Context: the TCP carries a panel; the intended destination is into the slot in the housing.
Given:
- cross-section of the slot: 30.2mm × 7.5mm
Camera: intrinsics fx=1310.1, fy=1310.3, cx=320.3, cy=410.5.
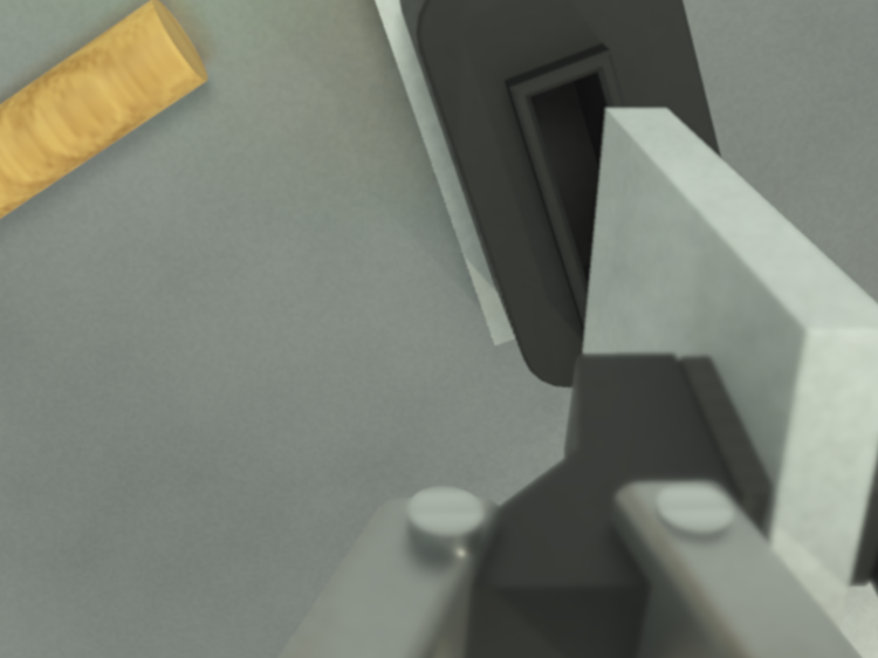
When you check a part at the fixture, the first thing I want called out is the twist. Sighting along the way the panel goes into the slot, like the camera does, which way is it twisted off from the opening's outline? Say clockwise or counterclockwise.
clockwise
